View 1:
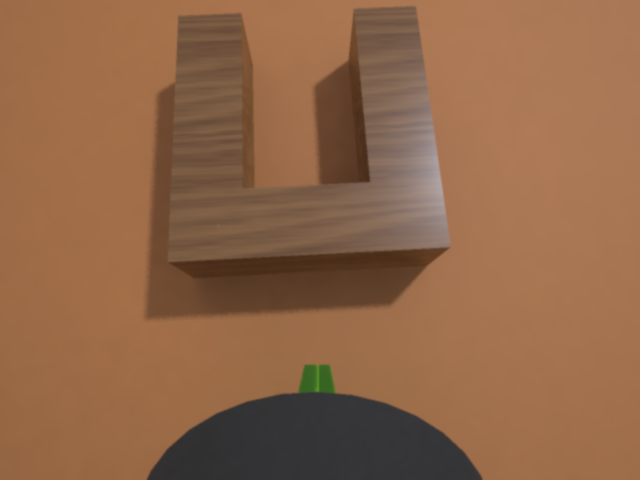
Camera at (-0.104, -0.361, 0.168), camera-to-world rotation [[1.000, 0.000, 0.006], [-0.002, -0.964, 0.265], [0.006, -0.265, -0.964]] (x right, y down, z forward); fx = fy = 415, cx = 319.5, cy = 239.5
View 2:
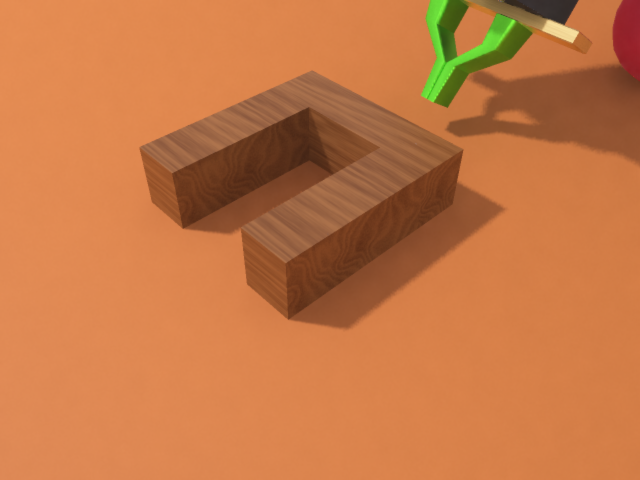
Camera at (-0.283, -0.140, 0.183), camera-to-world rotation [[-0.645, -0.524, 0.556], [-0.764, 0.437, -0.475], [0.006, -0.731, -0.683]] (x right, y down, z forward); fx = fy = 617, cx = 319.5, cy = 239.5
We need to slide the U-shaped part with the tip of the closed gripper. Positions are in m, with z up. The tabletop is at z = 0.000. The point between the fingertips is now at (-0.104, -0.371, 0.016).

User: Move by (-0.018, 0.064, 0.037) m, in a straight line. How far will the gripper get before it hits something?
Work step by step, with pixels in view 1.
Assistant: Path of the gripper's tip: (317, 384) to (256, 167)
Height above the table: 0.016 m to 0.053 m
Nothing is in the way.
Answer: All the way

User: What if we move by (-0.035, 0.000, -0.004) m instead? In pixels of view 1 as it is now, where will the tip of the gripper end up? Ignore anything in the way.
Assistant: (218, 383)

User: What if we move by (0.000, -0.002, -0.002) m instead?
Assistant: (317, 388)

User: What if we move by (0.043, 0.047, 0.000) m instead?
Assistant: (430, 251)
